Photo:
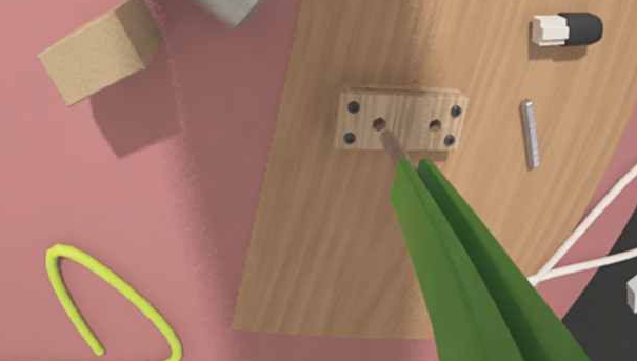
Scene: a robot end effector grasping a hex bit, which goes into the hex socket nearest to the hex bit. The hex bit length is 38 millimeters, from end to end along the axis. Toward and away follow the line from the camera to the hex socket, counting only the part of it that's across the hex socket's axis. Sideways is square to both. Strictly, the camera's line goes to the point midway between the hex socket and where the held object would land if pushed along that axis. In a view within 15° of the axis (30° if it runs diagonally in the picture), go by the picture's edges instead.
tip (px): (386, 135)
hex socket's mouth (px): (379, 124)
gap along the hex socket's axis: 10.4 mm
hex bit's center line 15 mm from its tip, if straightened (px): (398, 154)
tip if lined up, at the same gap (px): (386, 135)

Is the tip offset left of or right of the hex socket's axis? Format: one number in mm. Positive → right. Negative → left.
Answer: 0.0

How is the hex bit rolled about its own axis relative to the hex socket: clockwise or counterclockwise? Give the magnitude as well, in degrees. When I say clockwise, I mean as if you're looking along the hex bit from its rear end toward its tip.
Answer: 0 degrees
